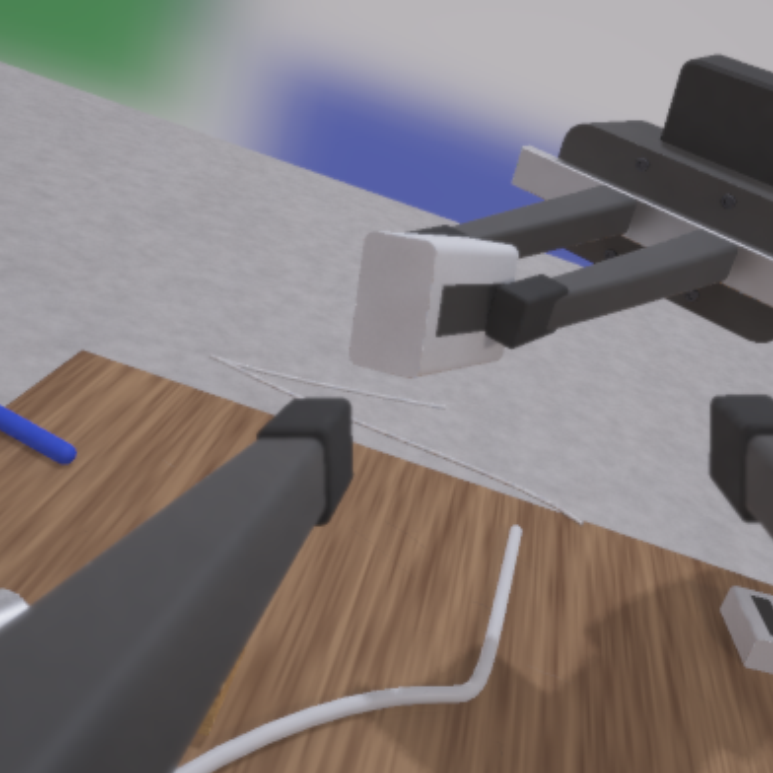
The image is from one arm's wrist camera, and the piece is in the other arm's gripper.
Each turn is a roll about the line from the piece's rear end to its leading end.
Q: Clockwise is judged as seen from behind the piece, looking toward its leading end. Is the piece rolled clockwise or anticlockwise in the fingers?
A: clockwise
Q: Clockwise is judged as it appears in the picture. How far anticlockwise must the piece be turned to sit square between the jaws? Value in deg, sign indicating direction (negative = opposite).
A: -15
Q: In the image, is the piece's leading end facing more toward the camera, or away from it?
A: toward
